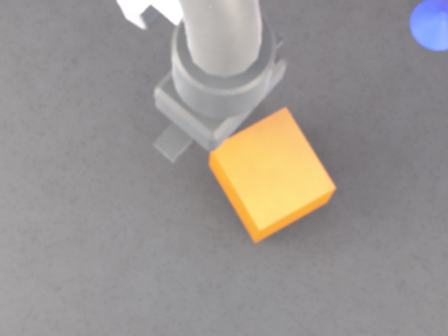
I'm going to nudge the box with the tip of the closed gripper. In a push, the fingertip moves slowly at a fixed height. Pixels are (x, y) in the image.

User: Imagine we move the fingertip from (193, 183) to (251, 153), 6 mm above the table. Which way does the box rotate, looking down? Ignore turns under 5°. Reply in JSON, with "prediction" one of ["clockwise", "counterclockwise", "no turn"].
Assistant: {"prediction": "clockwise"}
